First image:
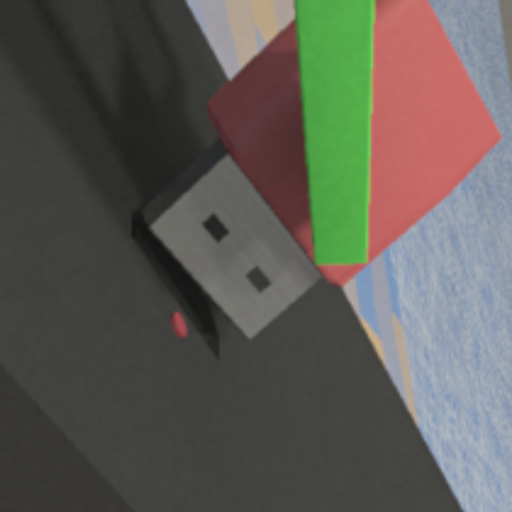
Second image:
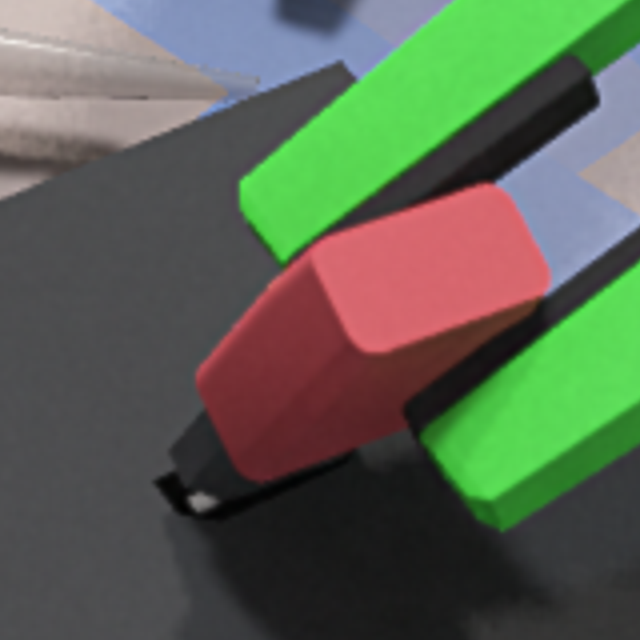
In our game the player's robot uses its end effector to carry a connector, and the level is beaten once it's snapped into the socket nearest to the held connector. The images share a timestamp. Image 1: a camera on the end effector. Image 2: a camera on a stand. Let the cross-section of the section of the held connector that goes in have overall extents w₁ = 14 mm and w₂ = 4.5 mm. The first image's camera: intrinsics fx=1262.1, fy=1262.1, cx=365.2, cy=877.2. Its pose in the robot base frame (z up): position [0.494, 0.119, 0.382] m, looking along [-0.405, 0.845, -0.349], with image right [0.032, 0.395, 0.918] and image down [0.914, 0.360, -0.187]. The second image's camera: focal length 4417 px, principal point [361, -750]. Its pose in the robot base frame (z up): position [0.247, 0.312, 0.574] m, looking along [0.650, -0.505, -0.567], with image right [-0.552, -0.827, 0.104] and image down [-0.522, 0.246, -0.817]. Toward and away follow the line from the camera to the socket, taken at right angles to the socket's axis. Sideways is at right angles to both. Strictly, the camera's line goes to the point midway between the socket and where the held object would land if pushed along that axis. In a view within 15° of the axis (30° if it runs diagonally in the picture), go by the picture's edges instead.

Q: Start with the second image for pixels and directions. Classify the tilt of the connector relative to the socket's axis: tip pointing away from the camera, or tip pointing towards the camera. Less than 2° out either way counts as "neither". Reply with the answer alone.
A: Away
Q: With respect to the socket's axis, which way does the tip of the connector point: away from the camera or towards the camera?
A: Away
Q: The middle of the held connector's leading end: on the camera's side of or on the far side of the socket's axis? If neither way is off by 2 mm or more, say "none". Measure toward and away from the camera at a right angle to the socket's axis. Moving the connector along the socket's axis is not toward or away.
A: none
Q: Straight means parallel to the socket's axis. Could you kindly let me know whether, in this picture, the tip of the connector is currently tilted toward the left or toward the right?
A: The tip is tilted toward the left.
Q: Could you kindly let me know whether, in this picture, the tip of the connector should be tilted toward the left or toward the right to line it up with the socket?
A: The tip should be tilted toward the right.
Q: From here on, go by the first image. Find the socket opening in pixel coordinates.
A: [178, 280]
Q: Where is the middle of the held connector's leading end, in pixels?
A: [193, 274]
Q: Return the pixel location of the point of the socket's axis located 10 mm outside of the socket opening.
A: [280, 239]
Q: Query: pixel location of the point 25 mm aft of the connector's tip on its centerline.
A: [422, 66]
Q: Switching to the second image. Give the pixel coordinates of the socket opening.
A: [264, 465]
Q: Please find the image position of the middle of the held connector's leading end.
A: [266, 451]
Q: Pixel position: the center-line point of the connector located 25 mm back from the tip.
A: [418, 283]
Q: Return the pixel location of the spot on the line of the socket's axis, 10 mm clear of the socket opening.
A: [278, 365]
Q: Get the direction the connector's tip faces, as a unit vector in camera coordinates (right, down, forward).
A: [-0.40, 0.61, 0.69]
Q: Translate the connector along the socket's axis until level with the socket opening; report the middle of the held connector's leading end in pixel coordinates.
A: [264, 466]
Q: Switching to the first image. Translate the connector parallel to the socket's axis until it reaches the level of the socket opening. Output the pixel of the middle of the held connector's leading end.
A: [178, 280]
